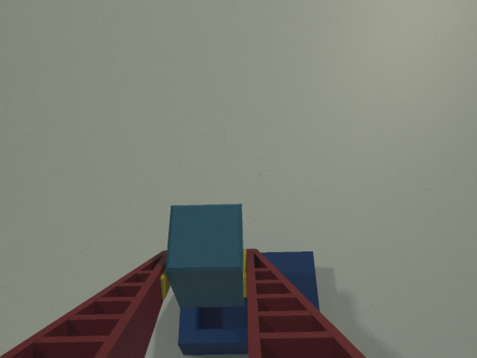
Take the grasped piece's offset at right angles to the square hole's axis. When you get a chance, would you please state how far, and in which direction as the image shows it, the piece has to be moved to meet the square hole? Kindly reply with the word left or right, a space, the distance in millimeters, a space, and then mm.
right 4.7 mm

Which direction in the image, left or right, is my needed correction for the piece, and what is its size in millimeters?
Right, 4.7 mm

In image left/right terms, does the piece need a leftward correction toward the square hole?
No

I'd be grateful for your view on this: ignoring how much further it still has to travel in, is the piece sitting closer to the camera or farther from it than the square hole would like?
farther

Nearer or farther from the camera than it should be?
farther
